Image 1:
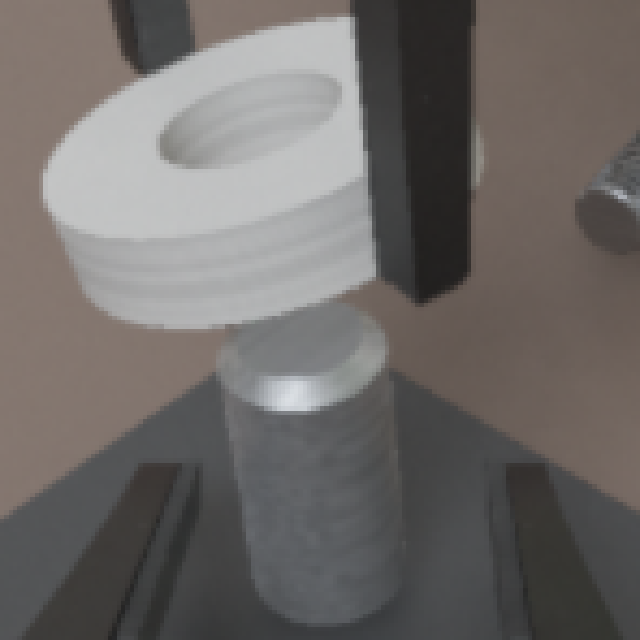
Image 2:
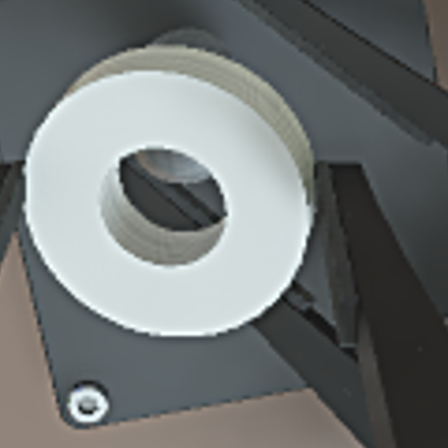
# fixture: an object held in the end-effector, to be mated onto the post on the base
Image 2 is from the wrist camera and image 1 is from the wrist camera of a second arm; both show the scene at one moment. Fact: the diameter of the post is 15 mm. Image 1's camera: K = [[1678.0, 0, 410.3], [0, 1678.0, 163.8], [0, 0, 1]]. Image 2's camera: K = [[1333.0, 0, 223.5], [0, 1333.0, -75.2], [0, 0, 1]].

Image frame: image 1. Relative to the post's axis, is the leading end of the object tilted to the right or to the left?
right

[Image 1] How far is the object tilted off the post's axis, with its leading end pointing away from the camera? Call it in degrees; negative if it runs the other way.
-7

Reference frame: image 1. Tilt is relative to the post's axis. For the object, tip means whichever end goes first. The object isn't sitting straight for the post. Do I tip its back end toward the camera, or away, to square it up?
Toward

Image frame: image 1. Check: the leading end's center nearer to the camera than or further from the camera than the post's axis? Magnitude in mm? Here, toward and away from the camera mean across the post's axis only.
0.1 mm nearer
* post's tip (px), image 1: (299, 336)
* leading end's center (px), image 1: (280, 204)
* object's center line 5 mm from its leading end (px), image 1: (261, 153)
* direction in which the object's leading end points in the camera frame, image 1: [0.26, 0.85, 0.46]
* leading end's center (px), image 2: (178, 176)
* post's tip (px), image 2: (182, 136)
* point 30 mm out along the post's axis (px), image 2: (174, 224)
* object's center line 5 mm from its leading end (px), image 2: (169, 194)
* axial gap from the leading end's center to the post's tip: 14.2 mm
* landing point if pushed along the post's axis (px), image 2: (182, 137)
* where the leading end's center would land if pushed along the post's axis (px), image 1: (297, 337)
